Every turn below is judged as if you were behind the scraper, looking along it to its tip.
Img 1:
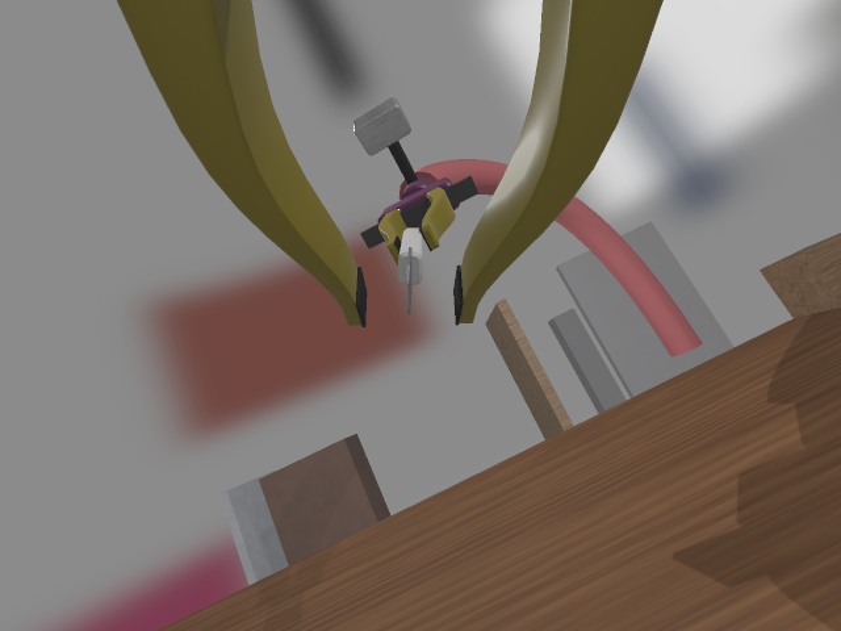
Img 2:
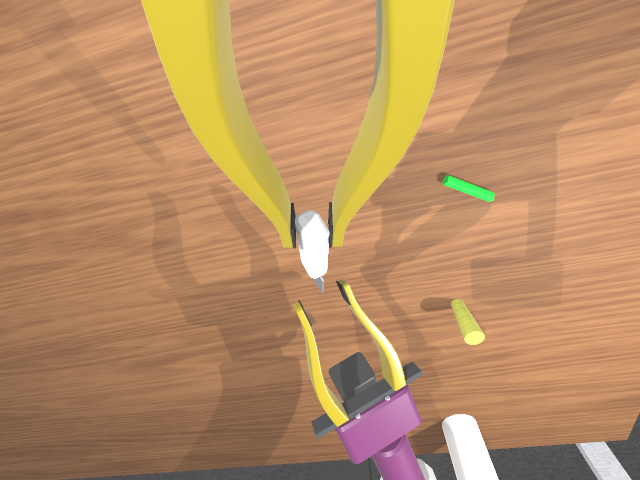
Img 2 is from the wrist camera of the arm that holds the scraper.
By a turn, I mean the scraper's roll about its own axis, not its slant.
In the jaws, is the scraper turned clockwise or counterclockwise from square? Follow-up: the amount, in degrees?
27° counterclockwise
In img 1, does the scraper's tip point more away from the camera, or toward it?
Toward
